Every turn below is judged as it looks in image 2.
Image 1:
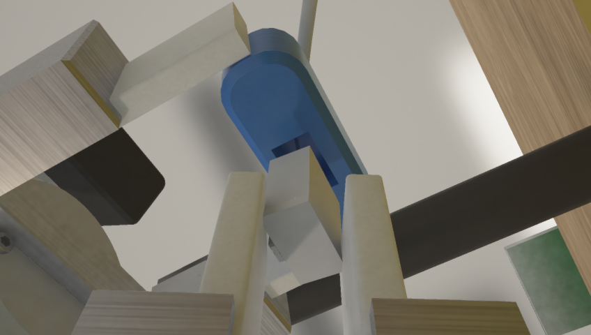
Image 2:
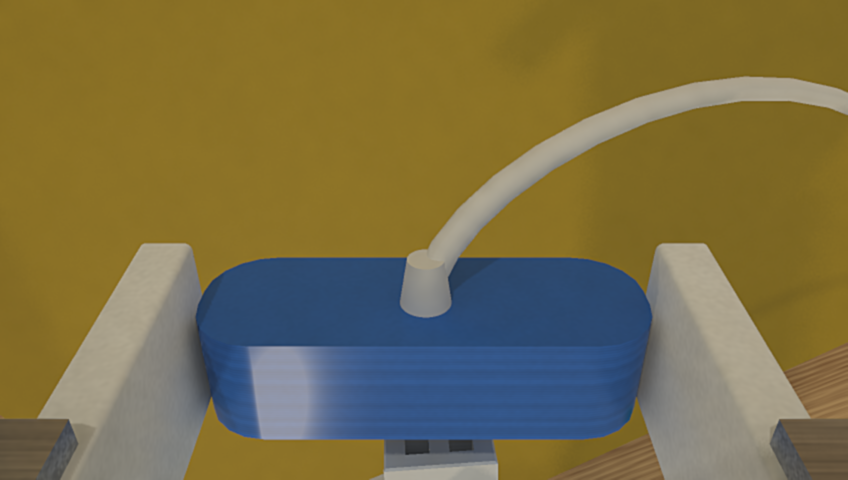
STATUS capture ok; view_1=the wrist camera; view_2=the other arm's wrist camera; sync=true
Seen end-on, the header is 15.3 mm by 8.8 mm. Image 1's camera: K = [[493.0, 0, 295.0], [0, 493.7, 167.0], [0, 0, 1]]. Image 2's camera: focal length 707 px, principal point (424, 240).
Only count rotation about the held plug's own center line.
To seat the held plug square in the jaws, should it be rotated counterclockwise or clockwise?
Counterclockwise

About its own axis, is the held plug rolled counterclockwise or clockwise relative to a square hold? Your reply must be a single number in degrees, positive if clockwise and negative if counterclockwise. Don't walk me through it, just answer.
25
